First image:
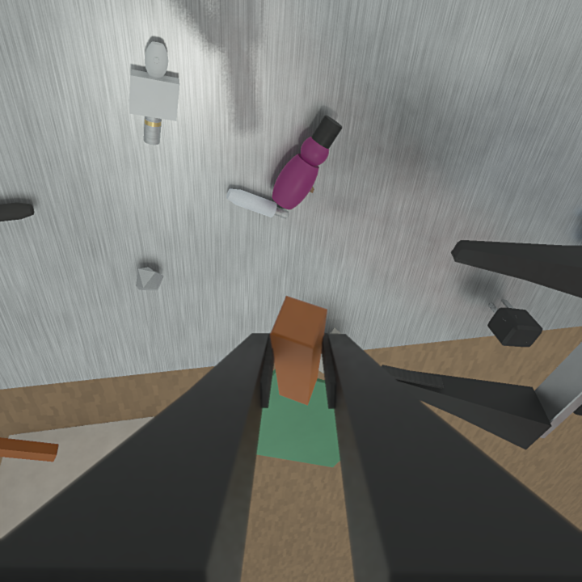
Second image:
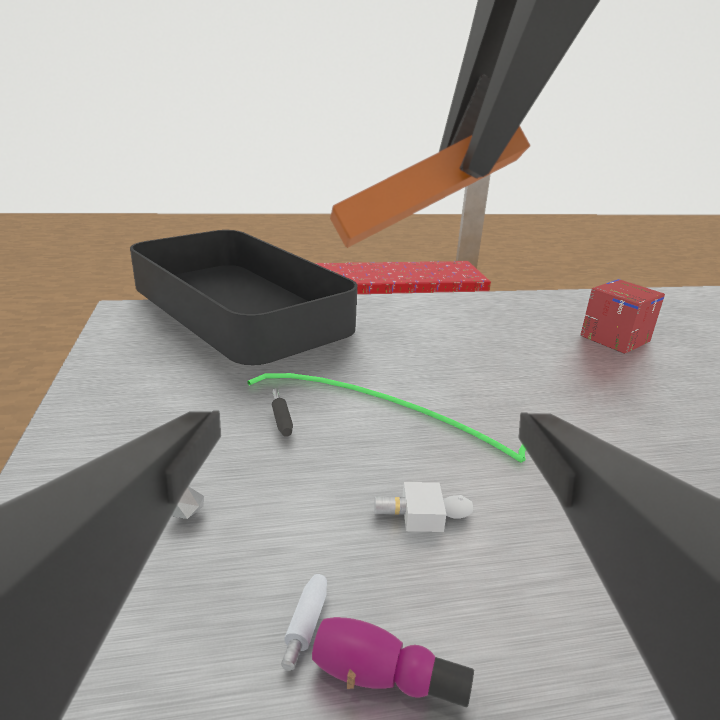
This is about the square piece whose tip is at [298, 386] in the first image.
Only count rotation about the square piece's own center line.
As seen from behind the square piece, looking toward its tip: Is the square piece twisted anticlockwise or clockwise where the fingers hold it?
clockwise
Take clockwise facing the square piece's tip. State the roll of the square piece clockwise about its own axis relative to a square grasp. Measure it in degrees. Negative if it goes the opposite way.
-19.8
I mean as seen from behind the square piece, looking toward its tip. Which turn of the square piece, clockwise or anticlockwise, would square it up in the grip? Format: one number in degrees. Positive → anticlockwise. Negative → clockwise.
19.8
